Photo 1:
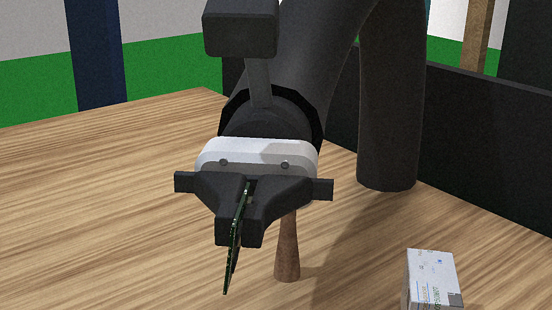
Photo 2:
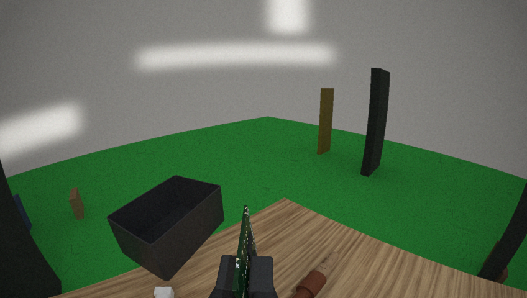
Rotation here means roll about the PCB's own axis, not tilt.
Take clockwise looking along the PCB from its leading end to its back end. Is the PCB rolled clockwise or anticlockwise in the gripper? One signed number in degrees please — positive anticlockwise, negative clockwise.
-7.0
